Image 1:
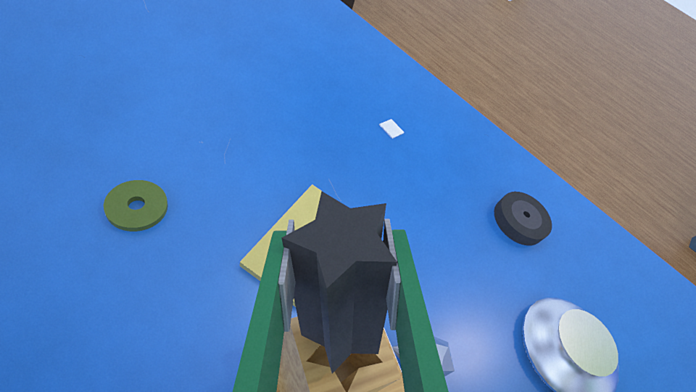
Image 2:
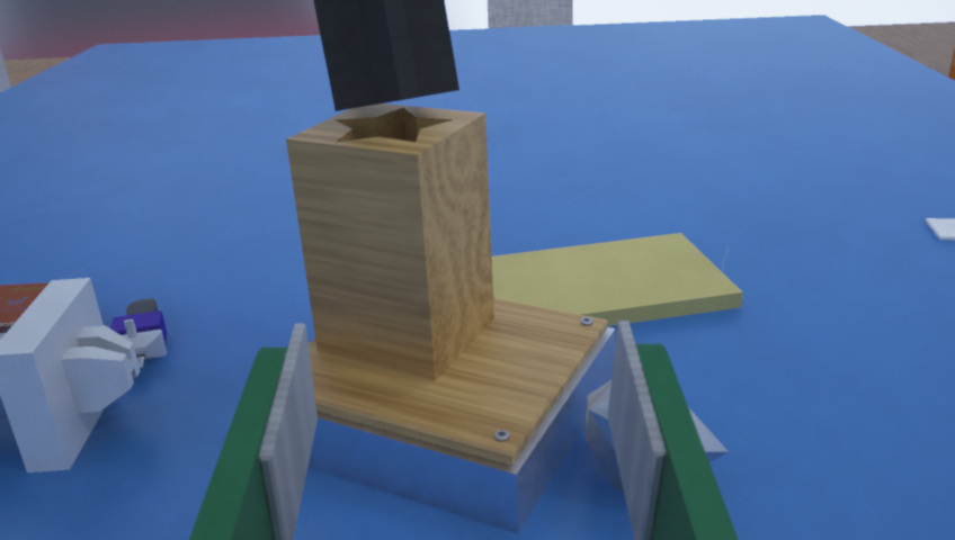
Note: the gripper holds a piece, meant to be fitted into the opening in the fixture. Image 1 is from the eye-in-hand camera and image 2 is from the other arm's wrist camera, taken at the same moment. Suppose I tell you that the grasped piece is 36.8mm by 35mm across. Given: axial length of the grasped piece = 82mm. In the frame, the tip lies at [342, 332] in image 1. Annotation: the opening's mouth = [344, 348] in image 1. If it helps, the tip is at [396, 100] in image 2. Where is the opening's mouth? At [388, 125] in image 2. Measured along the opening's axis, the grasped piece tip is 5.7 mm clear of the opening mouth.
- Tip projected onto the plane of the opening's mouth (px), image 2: [398, 119]
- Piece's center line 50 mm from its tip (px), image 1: [342, 281]

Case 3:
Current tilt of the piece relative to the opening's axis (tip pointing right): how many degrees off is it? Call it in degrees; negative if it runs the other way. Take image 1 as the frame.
+15

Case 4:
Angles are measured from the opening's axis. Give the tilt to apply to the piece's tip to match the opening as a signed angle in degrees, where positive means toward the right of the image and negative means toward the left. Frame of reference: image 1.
-15°
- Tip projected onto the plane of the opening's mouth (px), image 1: [339, 335]

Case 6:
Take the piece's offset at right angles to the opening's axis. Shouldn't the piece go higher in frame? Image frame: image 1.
No

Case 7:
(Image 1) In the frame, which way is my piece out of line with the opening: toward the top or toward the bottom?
top

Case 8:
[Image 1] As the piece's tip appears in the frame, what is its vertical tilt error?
Tip tilted down
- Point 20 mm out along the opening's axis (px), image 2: [382, 57]
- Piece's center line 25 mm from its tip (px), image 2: [380, 14]
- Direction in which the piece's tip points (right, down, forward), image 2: [0.16, 0.96, 0.21]
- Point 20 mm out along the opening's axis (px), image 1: [356, 336]

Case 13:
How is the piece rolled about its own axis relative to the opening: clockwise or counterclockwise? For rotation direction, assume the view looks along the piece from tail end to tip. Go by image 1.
Clockwise

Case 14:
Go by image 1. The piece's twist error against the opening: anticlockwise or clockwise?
The twist error is clockwise.

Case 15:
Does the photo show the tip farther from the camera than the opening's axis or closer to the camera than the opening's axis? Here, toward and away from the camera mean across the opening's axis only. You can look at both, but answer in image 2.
Farther

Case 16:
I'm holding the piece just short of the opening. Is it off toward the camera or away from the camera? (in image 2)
It's off away from the camera.
